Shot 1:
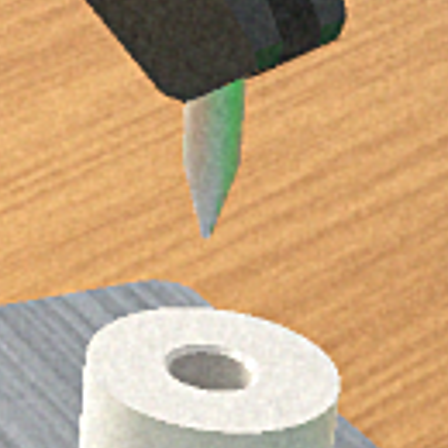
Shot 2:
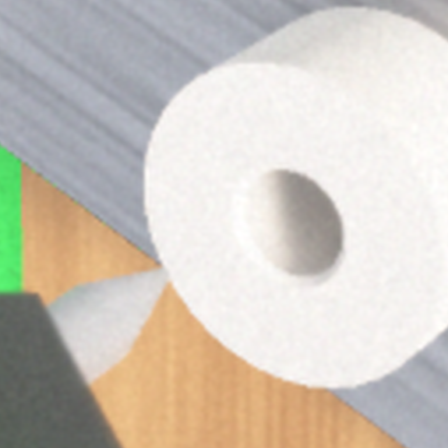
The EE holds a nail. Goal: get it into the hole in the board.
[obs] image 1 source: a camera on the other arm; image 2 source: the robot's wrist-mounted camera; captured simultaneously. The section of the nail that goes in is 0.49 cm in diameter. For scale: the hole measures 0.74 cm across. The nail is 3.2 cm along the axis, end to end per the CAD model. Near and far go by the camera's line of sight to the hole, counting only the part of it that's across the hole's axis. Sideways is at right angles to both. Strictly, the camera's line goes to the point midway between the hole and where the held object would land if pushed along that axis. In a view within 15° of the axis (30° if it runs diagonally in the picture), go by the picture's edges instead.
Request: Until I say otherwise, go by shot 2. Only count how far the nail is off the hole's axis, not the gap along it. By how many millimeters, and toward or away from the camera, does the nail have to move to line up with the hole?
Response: 1.8 mm away from the camera.
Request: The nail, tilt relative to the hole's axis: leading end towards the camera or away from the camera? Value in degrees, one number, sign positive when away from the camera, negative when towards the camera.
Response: 1
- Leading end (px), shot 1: (206, 236)
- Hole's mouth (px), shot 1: (211, 367)
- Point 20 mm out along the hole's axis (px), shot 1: (229, 171)
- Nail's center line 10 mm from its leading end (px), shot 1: (213, 134)
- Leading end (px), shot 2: (165, 273)
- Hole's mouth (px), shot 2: (288, 226)
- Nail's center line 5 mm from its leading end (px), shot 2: (119, 307)
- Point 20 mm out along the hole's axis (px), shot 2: (111, 350)
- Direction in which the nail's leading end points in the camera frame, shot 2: [0.60, -0.27, 0.75]
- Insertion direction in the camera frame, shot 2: [0.62, -0.26, 0.74]
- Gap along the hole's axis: 14.3 mm
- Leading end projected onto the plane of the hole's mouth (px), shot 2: (288, 189)
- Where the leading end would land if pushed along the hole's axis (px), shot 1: (193, 376)
